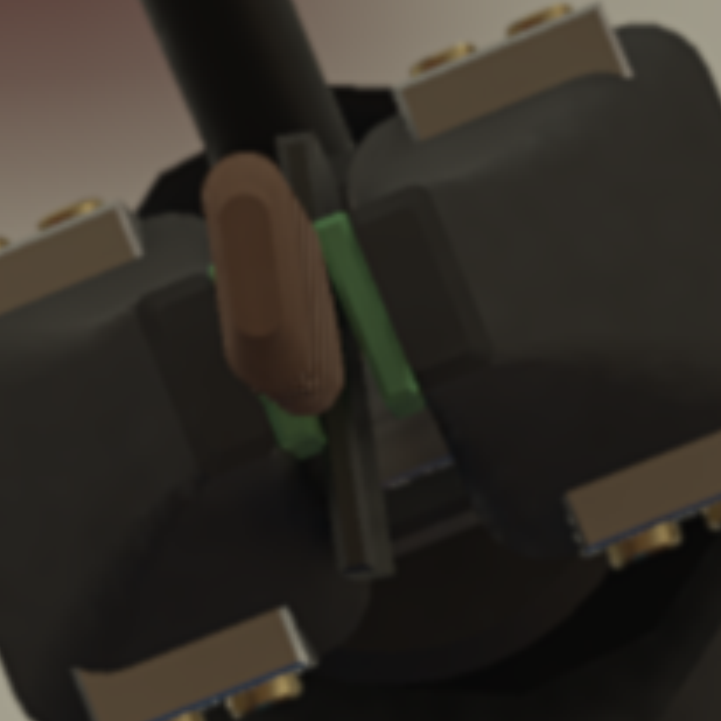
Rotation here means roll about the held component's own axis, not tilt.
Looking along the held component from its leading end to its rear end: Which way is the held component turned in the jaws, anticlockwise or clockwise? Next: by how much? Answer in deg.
14° clockwise
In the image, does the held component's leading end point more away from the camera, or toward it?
toward
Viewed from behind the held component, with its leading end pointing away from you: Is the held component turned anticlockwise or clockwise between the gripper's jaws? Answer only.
anticlockwise
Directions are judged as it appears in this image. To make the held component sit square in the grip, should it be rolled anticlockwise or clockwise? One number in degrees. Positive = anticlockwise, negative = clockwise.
14
